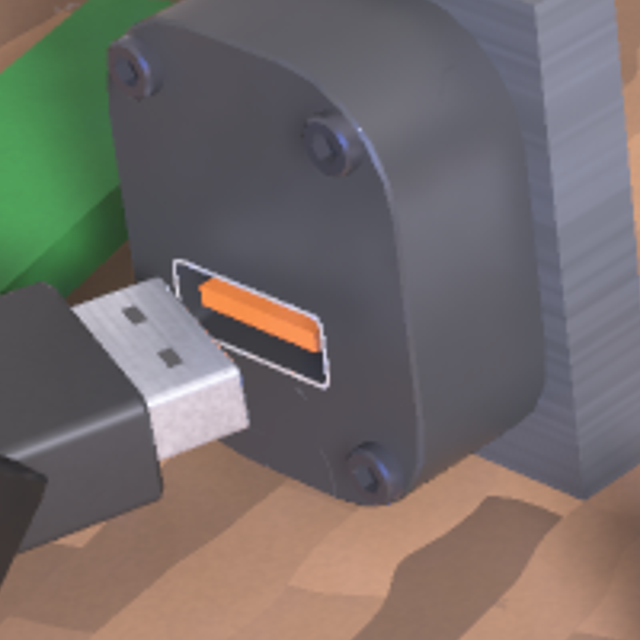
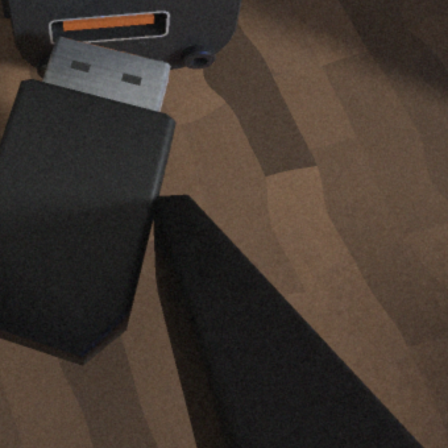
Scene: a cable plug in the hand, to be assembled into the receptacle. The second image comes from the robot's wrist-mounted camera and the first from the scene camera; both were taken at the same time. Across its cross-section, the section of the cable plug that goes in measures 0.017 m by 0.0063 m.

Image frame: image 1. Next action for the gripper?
Tilt the cable plug's back end 10° toward the bottom of the picture and 18° to the near side, pivoting on its tip. Roll it 2° counterclockwise, as seen from its back end. Then push it straight in.
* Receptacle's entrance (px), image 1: [250, 323]
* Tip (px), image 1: [204, 350]
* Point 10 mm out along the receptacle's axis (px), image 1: [159, 375]
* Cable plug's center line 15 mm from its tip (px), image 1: [30, 414]
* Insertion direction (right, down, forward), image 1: [0.57, -0.40, 0.72]
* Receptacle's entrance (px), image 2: [108, 28]
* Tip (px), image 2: [112, 58]
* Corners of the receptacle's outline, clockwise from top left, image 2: [50, 21], [167, 11], [165, 34], [53, 44]
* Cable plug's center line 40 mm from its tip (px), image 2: [33, 330]
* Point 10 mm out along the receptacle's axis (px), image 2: [115, 87]
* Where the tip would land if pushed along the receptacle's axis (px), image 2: [109, 28]
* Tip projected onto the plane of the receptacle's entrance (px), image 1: [250, 323]
